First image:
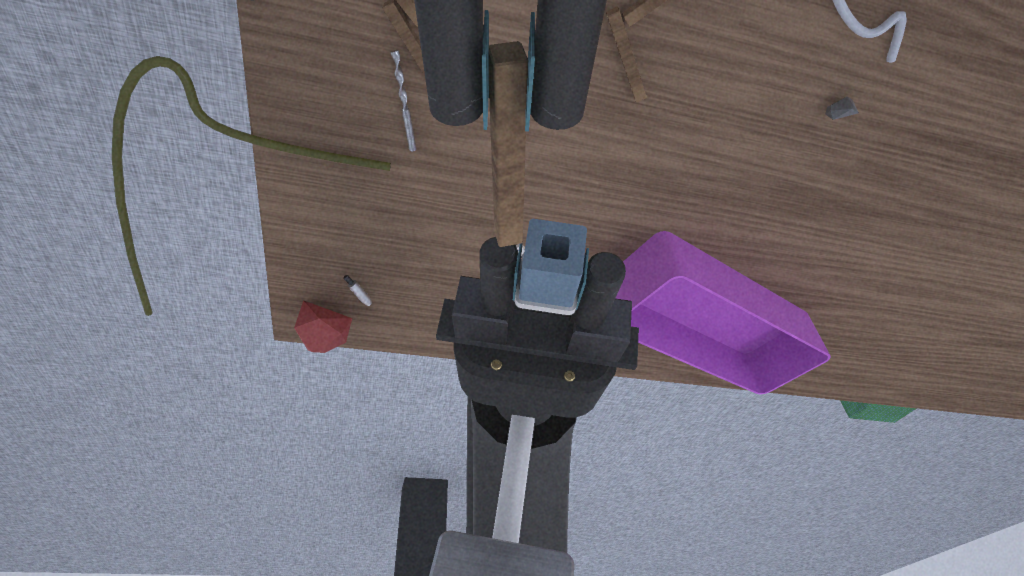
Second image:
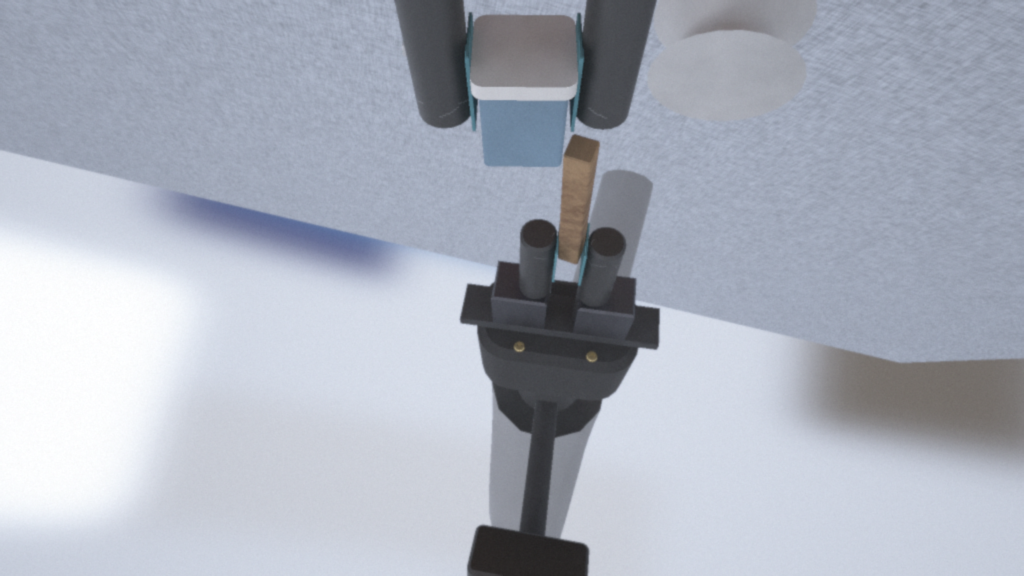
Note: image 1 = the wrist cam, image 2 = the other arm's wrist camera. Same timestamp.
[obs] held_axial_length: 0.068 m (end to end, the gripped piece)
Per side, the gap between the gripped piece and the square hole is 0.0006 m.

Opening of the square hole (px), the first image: (555, 246)
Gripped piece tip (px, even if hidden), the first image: (508, 236)
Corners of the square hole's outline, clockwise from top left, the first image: (543, 233), (570, 237), (567, 260), (539, 256)
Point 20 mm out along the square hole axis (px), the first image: (562, 212)
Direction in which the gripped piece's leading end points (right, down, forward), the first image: [0.00, 0.55, 0.84]
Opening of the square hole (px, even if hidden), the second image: (523, 136)
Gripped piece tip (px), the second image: (582, 148)
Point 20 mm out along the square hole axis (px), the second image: (522, 183)
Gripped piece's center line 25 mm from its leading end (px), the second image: (576, 195)
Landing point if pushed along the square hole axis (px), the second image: (583, 139)
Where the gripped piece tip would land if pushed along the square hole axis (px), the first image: (508, 241)
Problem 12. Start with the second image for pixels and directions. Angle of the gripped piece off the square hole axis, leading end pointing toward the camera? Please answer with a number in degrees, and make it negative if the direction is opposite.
6
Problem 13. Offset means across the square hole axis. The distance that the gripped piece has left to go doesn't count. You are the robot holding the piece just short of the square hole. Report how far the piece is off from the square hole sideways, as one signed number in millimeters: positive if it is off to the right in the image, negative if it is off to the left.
+16 mm
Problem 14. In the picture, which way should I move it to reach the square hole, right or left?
left
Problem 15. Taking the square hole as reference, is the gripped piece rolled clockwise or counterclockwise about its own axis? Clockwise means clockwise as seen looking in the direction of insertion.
Counterclockwise
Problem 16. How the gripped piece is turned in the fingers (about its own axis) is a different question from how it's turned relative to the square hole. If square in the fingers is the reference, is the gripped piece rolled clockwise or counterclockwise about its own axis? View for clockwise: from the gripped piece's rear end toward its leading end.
Counterclockwise
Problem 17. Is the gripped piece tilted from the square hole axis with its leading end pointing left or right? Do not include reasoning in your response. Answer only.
Left
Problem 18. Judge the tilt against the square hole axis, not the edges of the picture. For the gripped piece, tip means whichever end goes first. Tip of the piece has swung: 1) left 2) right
1
